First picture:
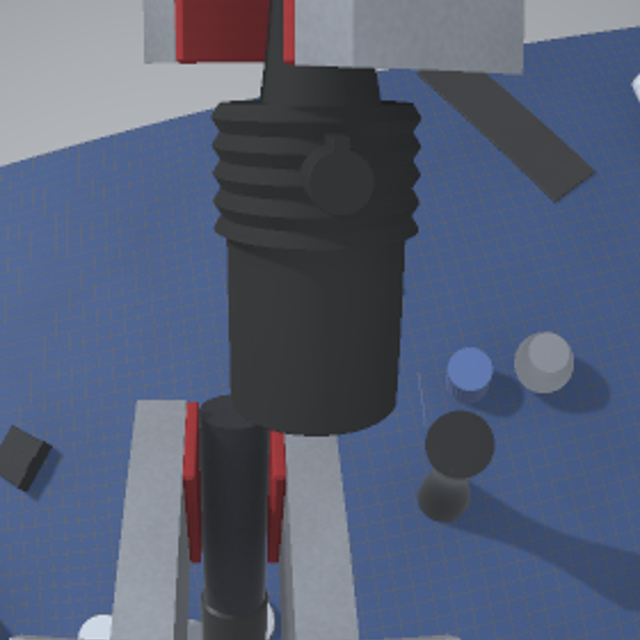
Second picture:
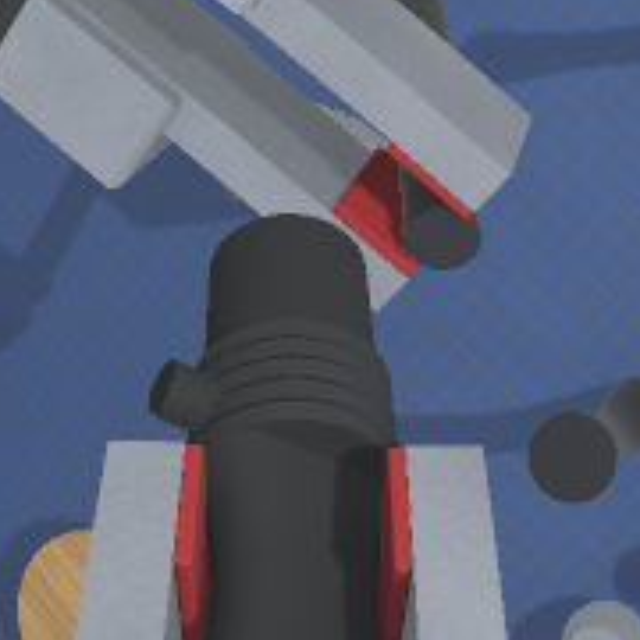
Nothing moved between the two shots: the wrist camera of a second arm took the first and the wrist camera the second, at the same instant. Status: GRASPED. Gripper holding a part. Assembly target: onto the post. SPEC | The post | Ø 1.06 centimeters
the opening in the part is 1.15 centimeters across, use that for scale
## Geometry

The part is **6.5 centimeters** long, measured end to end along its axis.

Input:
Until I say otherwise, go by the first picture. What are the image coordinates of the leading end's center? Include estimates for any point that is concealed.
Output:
(313, 398)
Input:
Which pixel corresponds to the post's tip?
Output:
(234, 410)
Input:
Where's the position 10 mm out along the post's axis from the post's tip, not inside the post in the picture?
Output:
(234, 349)
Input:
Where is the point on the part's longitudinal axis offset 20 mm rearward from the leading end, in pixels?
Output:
(316, 233)
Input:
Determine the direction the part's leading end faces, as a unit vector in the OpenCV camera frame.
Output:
[0.02, 0.95, 0.30]
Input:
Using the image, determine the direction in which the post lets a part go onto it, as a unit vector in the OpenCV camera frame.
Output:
[0.00, 0.94, 0.34]
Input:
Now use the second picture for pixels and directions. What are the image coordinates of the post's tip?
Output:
(443, 239)
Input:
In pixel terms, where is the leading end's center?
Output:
(288, 275)
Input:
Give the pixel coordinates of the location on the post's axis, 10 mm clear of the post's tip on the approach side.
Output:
(449, 286)
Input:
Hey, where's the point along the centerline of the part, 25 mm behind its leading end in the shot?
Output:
(291, 420)
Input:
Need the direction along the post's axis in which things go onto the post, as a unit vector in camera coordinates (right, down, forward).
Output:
[0.06, -0.63, 0.77]
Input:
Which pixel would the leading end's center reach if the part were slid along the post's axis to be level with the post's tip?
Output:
(291, 219)
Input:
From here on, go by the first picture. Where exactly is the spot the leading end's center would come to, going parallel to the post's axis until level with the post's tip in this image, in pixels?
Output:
(309, 481)
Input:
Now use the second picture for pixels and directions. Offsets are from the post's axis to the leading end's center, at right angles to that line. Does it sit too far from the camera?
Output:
No.
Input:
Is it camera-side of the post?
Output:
Yes.
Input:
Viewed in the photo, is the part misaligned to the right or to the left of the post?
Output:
Left
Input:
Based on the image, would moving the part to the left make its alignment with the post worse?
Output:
Yes
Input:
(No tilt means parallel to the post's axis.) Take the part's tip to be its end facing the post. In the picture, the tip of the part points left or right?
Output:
left
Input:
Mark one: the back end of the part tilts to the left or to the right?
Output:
right
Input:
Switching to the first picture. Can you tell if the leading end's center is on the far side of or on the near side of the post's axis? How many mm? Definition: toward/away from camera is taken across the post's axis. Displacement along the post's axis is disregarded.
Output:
18 mm to the near side
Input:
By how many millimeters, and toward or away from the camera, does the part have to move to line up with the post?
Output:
18 mm away from the camera.
